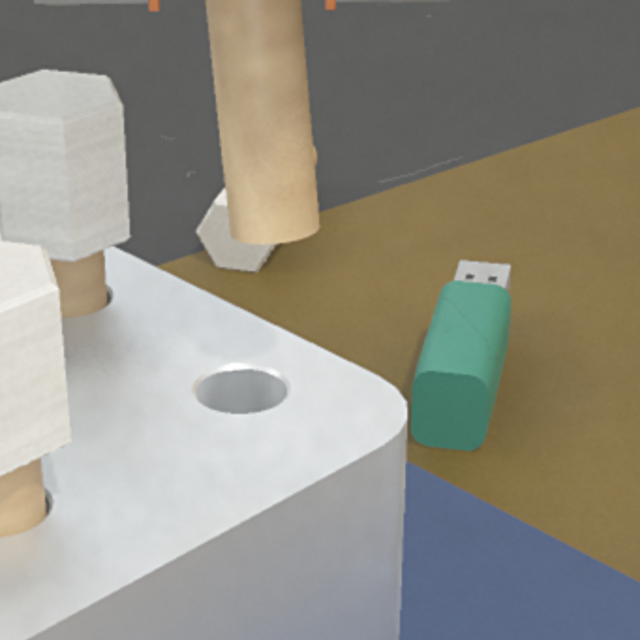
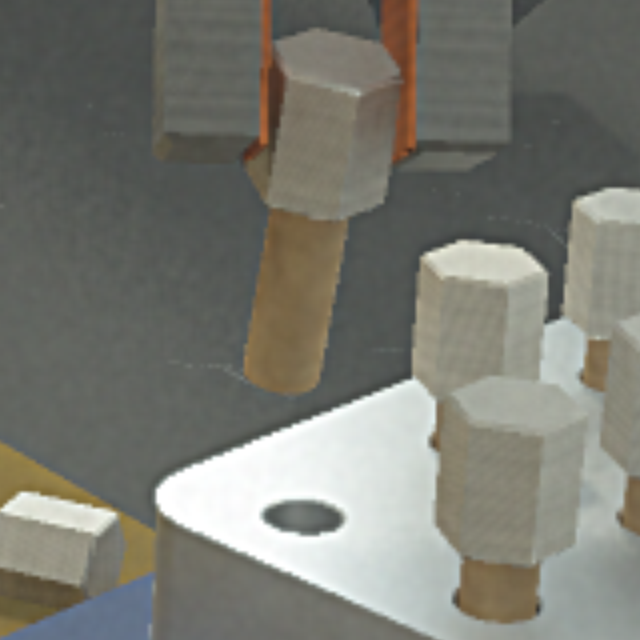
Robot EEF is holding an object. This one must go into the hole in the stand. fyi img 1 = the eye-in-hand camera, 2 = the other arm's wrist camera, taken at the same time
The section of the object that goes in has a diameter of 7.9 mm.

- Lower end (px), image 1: [274, 230]
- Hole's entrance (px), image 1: [241, 388]
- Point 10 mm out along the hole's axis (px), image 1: [239, 292]
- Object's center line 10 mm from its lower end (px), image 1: [264, 118]
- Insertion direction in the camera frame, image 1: [0.00, 0.85, 0.53]
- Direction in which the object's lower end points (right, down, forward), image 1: [0.09, 0.91, 0.41]
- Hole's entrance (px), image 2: [303, 516]
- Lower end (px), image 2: [281, 373]
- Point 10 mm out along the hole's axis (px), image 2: [309, 429]
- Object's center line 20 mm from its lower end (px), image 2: [311, 203]
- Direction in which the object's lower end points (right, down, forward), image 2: [-0.16, 0.86, 0.48]
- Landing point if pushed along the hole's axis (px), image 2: [272, 515]
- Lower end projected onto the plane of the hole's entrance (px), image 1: [276, 388]
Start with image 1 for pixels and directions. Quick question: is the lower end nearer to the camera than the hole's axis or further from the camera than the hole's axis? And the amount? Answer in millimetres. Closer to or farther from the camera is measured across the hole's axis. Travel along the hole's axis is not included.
0.2 mm nearer
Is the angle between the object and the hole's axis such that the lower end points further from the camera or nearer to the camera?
Nearer
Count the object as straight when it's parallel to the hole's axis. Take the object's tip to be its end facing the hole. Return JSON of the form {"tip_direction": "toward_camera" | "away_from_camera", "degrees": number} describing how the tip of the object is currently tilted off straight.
{"tip_direction": "toward_camera", "degrees": 8}
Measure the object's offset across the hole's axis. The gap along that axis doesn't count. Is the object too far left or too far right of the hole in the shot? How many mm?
Right, 3.2 mm
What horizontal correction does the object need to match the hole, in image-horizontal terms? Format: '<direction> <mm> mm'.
left 3.2 mm
